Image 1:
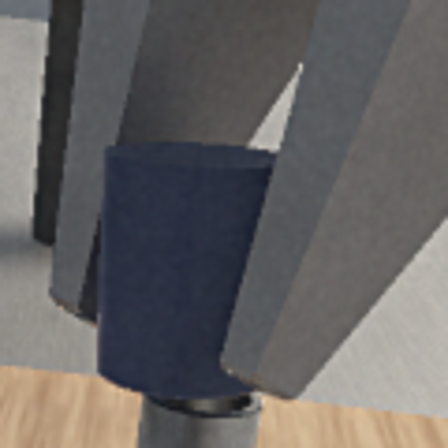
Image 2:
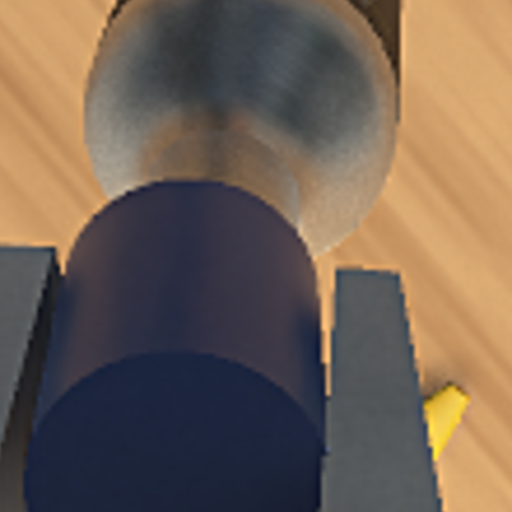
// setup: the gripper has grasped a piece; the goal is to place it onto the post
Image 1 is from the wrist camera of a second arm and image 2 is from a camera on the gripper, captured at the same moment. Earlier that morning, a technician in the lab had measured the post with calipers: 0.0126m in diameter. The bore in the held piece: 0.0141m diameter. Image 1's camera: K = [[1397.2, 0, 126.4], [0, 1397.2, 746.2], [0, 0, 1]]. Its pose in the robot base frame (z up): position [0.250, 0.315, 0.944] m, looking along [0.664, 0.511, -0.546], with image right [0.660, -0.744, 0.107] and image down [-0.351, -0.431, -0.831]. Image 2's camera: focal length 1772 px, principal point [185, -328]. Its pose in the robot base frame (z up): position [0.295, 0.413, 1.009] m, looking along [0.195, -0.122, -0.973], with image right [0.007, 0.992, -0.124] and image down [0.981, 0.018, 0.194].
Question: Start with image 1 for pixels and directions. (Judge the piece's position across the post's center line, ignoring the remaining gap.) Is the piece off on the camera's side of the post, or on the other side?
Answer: the camera's side
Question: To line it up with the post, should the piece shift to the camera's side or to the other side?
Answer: the other side
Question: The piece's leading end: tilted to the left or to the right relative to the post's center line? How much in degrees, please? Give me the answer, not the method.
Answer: 4° right
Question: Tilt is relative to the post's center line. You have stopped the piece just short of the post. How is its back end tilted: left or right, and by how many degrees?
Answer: Left, 4°
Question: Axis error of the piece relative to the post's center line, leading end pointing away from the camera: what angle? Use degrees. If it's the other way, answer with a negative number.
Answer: -3
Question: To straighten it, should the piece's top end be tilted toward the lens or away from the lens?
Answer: Toward the lens, 3 degrees.
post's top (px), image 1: [203, 394]
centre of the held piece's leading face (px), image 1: [184, 375]
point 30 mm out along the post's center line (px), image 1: [248, 77]
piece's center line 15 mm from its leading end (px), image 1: [194, 218]
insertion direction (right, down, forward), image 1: [-0.11, 0.83, 0.55]
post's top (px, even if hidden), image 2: [195, 323]
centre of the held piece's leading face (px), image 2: [190, 295]
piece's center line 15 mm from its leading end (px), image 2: [181, 430]
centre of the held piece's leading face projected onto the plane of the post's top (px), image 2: [194, 275]
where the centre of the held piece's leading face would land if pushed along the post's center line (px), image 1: [180, 400]
